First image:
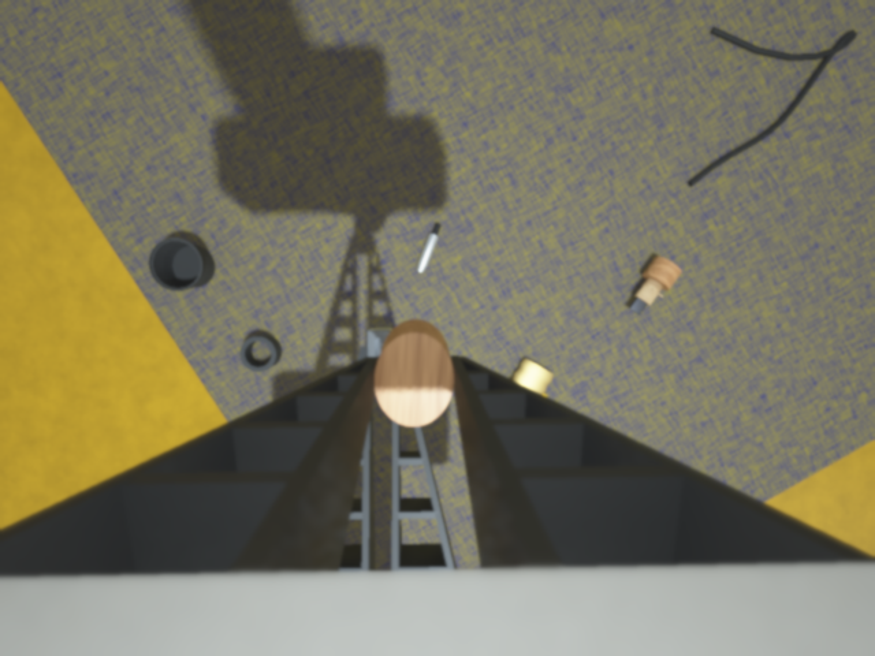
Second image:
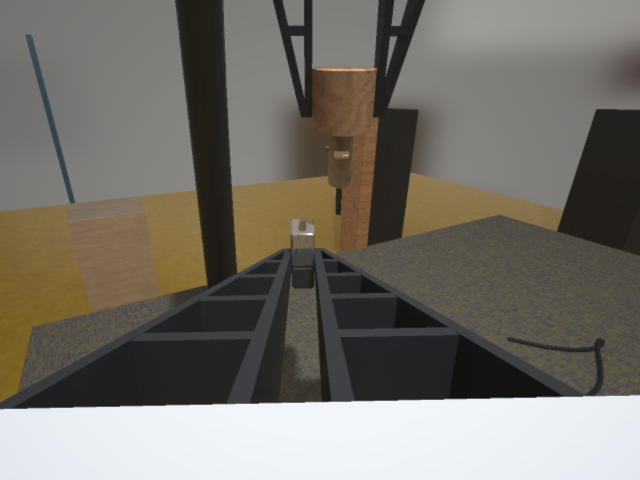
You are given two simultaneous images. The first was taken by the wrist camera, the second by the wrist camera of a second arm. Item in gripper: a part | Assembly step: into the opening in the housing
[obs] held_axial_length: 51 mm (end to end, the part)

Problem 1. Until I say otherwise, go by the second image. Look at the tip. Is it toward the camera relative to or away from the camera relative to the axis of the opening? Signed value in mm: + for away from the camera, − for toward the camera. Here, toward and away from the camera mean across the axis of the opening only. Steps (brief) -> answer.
Tip at (338, 209), opening at (302, 225)
Gap along the axis ≈ 4.6 mm
Pushed straight in, it lands at (337, 220)
Its miss has a component of 5.7 px away from the camera
Scale that way ≈ 0.8 px/mm
Offset = 5.7 / 0.8 = 7.1 mm
Answer: 7.1
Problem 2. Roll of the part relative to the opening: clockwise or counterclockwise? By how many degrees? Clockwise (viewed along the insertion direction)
Clockwise, 4°
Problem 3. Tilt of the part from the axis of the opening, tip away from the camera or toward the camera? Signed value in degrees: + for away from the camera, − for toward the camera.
7
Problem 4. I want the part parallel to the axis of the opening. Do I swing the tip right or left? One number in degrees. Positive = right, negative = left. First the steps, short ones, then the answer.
Tip at (338, 209)
50 mm back along its center line: (344, 73)
If it were straight, that would be at (340, 73)
The difference has a component of 2.3 px right
At about 2.9 px/mm, that's 2.3 / 2.9 = 0.8 mm
Its back end leans asin(0.8 / 50) = 1° that way, so its tip points left
Answer: 1
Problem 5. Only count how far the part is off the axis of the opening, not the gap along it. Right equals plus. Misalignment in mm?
14.4 mm
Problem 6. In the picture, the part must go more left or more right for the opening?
More left
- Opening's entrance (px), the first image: (378, 353)
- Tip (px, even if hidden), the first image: (415, 338)
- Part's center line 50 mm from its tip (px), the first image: (414, 379)
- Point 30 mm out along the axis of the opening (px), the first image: (369, 366)
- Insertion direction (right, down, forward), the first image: [0.00, -0.10, 1.00]
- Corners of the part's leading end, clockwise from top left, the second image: (335, 203), (340, 204), (340, 214), (335, 214)
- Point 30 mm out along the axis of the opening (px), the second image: (300, 147)
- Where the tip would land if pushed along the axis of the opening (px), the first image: (416, 336)
